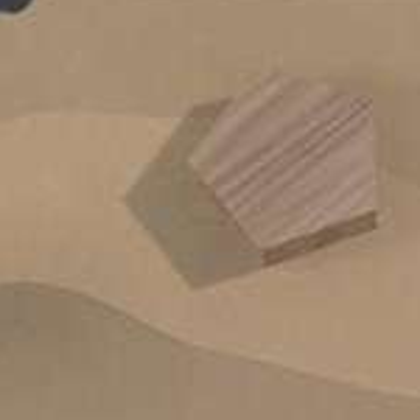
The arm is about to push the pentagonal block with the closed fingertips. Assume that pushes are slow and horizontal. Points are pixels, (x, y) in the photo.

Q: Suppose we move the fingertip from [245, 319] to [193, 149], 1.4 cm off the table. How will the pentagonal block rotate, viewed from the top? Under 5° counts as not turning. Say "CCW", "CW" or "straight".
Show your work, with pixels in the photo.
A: In the photo, it goes mostly up.
The center of mass is at [292, 165]. Projected to the push's height, it's at [291, 160].
The push's line passes left of the center of mass.
Pushing up, left of the center of mass, turns it clockwise.
Answer: CW
